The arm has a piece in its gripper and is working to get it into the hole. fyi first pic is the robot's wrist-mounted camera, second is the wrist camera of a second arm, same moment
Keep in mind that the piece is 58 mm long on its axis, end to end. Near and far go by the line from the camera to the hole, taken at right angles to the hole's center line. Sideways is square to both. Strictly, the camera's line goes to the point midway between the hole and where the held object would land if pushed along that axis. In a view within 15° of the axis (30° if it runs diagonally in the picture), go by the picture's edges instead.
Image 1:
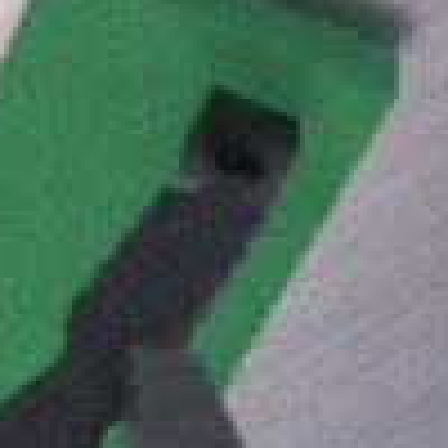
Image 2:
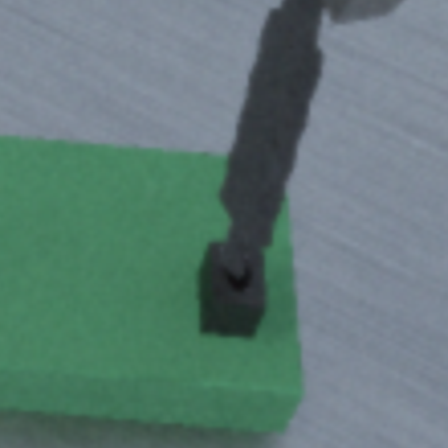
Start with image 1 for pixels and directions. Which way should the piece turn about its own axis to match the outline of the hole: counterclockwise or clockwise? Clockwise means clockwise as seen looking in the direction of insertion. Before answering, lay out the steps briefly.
Across its tip, its midline runs from (206, 178) to (254, 188)
Matched to the hole, that would run from (208, 171) to (252, 194)
So it's rolled about 17° counterclockwise
Final answer: Clockwise
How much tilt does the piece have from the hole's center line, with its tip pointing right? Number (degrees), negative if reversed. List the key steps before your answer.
Tip at (230, 183)
30 mm back along its center line: (128, 325)
If it were straight, that would be at (208, 362)
The difference has a component of 84.5 px left
At about 13.33 px/mm, that's 84.5 / 13.33 = 6.3 mm
Its back end leans asin(6.3 / 30) = 12° that way, so its tip points right
Final answer: +12
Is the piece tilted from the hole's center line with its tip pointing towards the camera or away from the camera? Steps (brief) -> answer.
Tip at (230, 183)
30 mm back along its center line: (128, 325)
If it were straight, that would be at (208, 362)
The difference has a component of 22.8 px towards the camera
At about 11.07 px/mm, that's 22.8 / 11.07 = 2.1 mm
Its back end leans asin(2.1 / 30) = 4° that way, so its tip points away from the camera
Final answer: Away
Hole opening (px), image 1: (237, 164)
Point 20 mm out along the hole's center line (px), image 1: (224, 276)
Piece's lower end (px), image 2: (231, 264)
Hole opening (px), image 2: (238, 272)
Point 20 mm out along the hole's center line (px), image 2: (281, 169)
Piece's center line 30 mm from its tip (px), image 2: (290, 52)
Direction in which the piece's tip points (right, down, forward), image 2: [-0.06, 0.74, 0.67]
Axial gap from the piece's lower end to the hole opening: 1.6 mm
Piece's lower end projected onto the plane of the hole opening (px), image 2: (228, 271)
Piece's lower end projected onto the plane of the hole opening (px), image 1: (231, 174)
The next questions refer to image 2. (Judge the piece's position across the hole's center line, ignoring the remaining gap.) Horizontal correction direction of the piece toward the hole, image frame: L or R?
R
